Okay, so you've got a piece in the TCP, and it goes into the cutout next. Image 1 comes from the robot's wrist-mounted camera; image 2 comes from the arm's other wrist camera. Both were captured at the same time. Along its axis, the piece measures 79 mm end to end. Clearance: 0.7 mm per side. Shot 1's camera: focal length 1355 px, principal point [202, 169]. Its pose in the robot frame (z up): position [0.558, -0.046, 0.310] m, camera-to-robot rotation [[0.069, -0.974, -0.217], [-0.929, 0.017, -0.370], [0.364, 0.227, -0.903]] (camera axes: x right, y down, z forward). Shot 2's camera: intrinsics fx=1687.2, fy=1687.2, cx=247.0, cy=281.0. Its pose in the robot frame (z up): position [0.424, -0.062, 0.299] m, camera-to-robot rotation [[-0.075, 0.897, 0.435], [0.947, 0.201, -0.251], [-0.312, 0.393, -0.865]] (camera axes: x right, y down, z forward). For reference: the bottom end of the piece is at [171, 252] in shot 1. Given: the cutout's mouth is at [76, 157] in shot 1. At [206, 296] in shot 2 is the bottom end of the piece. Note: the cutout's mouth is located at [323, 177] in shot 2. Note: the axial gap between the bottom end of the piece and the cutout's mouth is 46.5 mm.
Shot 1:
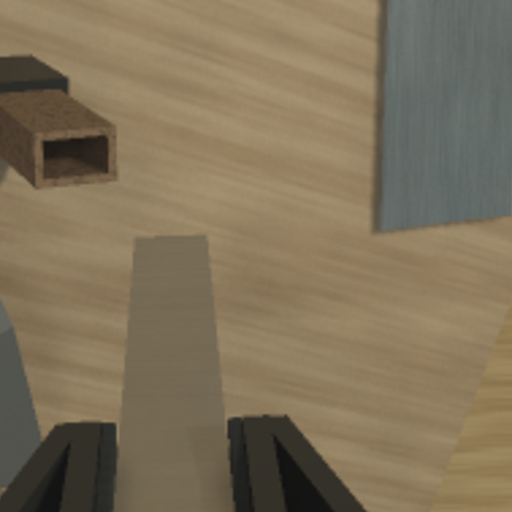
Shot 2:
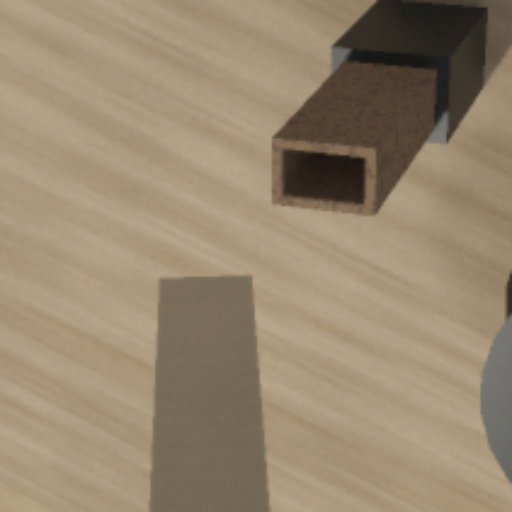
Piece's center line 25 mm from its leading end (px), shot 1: [172, 316]
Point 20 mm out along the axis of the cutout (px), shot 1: [112, 186]
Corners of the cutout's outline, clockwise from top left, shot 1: [42, 141], [108, 135], [109, 173], [44, 180]
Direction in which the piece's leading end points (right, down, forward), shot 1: [-0.03, -0.25, 0.97]
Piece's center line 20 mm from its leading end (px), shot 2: [207, 382]
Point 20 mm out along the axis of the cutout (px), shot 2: [278, 232]
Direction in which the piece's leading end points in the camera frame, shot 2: [-0.03, -0.41, 0.91]
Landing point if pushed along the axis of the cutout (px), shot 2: [323, 155]
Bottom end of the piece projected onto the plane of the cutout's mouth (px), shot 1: [76, 175]

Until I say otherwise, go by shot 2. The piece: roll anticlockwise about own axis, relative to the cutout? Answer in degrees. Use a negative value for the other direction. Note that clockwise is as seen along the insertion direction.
1.1

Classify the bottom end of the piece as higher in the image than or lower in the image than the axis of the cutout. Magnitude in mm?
3.0 mm higher

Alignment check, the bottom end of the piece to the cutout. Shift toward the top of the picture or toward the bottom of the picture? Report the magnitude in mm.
3.0 mm down

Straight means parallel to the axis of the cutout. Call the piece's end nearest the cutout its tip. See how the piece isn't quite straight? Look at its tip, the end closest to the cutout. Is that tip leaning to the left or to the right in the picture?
Left

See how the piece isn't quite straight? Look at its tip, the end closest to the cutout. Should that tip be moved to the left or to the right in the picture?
Right
